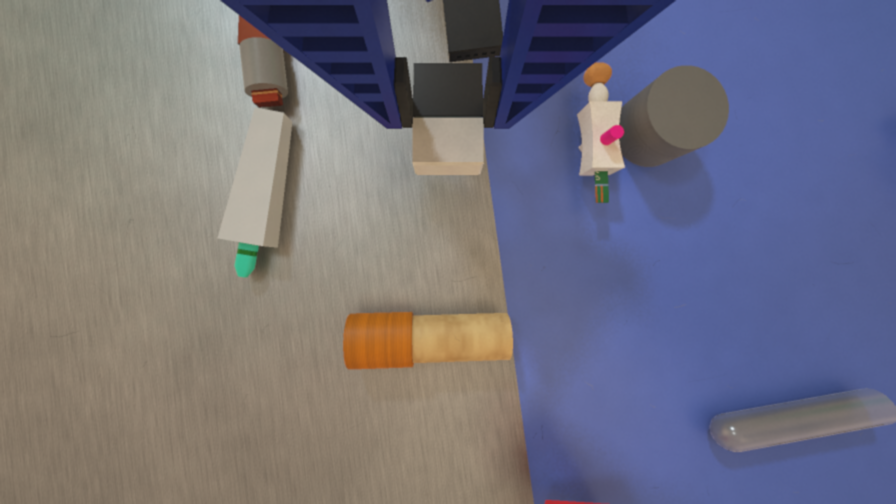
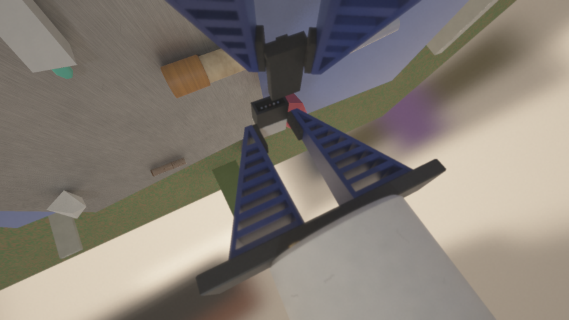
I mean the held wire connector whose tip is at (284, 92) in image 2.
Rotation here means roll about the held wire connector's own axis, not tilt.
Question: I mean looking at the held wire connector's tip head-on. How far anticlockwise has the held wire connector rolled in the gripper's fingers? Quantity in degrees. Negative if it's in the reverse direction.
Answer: -24
